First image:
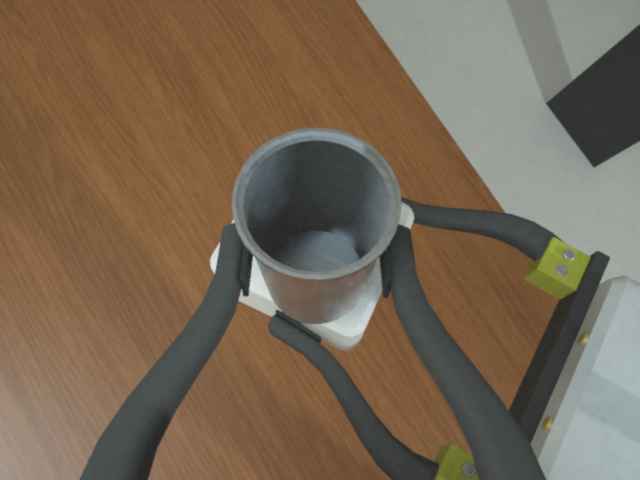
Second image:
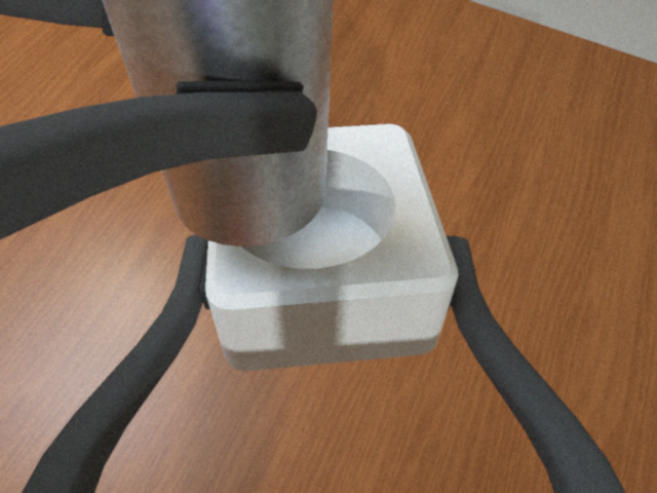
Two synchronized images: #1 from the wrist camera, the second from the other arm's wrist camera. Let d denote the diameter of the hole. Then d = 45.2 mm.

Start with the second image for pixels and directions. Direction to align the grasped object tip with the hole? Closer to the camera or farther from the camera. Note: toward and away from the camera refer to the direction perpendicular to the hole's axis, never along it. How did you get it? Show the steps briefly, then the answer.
The second image: leading end at (250, 190), hole at (309, 202)
The first image: leading end at (316, 275), hole at (314, 245)
Let g be the gap along the axis, d the offset away from the second image's camera, and s the offset to the right in the second image
s ≈ -14.2 mm
In the second image it looks 3.1 mm out along the axis: 0.73 g + 0.69 d + 0.05 s = 3.1
In the first image it looks 0.6 mm across the axis (right is positive): -0.9 d + 0.43 s = 0.6
Solving: g = 12.3 mm, d = -7.5 mm
Final answer: farther
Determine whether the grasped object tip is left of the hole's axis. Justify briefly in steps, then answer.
Leading end at (250, 190), hole at (309, 202)
Gap along the axis ≈ 12.2 mm
Pushed straight in, it lands at (255, 226)
Its miss has a component of 55.7 px left
Scale that way ≈ 3.91 px/mm
Offset = 55.7 / 3.91 = 14.2 mm
Final answer: yes
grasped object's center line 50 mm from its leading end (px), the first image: (316, 213)
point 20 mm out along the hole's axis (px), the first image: (314, 224)
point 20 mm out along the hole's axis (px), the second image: (307, 139)
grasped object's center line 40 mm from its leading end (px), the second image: (225, 20)
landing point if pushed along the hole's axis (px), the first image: (316, 285)
